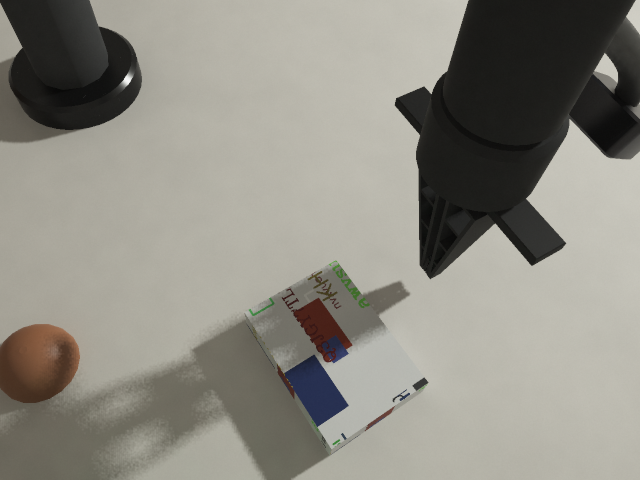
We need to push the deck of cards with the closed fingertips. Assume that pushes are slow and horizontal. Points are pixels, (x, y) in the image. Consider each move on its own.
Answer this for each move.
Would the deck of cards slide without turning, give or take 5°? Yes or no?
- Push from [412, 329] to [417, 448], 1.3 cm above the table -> No
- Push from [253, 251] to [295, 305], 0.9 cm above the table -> Yes
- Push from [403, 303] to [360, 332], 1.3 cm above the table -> Yes
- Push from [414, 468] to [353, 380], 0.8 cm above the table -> Yes
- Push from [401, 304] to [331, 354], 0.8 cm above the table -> Yes
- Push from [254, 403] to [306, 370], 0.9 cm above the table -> Yes
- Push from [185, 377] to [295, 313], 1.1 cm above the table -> No
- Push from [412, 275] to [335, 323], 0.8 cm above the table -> No
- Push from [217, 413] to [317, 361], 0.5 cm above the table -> Yes
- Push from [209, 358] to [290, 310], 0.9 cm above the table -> No
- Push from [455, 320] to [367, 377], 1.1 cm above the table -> No
